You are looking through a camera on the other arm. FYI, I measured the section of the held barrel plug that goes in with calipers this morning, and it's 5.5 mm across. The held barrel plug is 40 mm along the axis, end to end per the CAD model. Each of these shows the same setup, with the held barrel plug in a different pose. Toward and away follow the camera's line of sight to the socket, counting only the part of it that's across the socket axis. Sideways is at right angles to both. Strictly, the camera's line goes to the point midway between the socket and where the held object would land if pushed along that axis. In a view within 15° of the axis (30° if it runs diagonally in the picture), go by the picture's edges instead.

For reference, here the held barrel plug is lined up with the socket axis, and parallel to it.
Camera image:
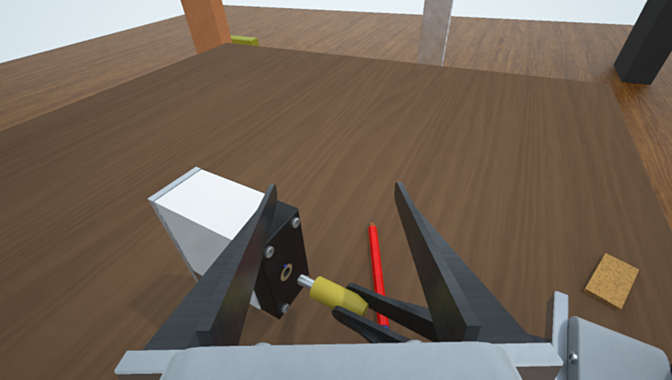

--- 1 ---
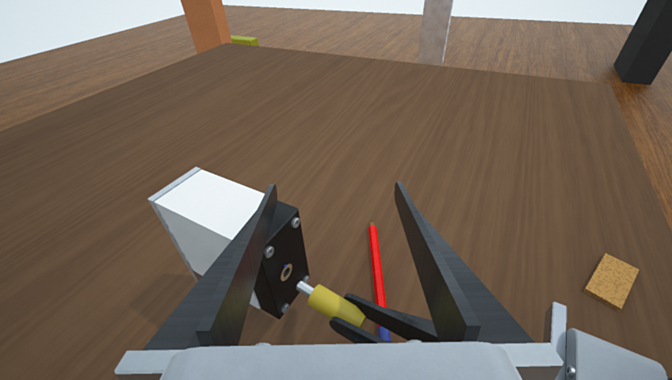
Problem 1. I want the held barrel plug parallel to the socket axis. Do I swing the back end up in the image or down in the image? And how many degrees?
Up, 4 deg

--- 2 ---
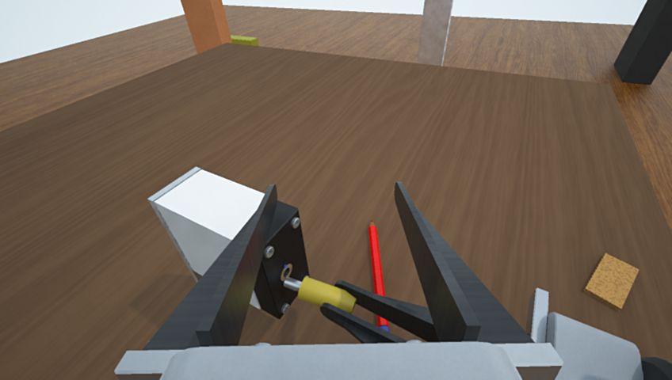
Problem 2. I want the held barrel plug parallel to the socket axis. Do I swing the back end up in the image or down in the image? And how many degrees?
Down, 7 deg
